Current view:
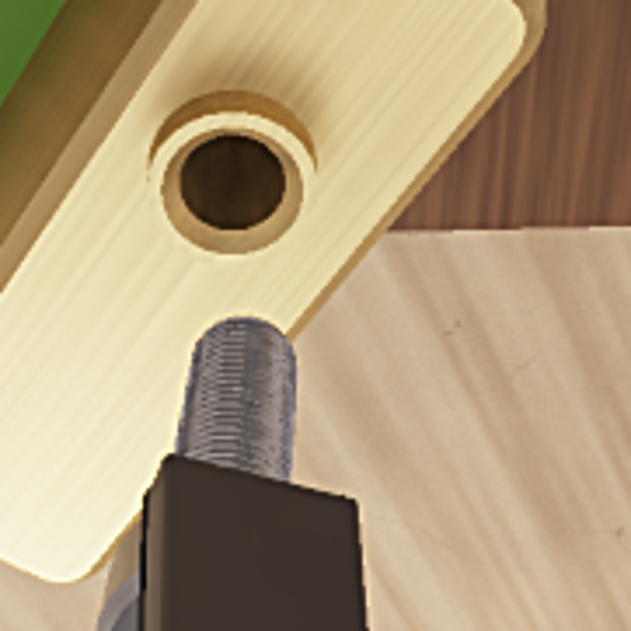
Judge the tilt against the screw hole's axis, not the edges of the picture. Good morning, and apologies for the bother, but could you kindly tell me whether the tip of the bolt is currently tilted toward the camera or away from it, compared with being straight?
Away
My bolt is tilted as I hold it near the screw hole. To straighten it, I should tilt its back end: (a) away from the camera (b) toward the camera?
a
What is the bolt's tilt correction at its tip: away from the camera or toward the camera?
The tip needs 14° toward the camera.
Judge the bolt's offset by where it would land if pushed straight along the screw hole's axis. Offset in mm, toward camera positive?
1.7 mm
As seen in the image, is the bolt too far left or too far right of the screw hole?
Too far right
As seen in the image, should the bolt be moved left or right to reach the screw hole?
Left
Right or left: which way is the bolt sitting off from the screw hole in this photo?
right
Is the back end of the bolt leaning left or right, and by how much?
Left, 3°
